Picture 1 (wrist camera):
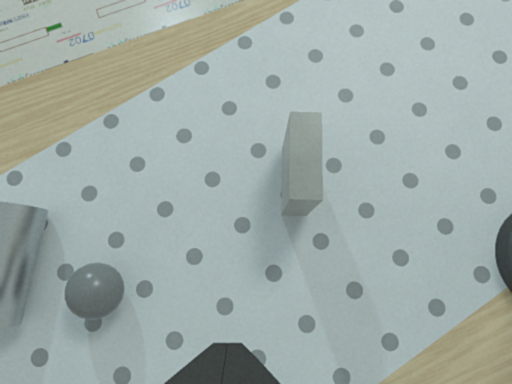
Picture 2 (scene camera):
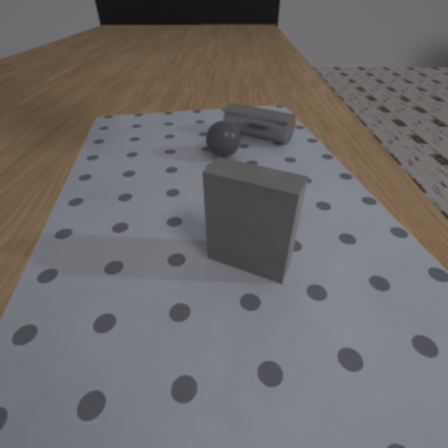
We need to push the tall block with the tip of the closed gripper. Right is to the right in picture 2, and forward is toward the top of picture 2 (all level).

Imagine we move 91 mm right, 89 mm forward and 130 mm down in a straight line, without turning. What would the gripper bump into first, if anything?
Nothing
